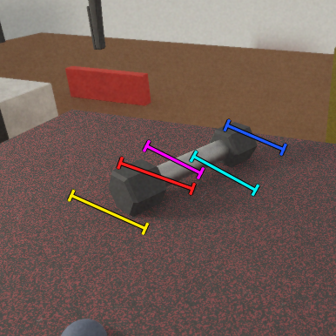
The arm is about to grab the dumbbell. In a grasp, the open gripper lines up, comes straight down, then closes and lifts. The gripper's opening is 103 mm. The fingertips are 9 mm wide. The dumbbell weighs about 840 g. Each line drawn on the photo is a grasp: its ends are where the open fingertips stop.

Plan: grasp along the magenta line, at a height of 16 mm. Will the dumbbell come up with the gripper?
Yes.
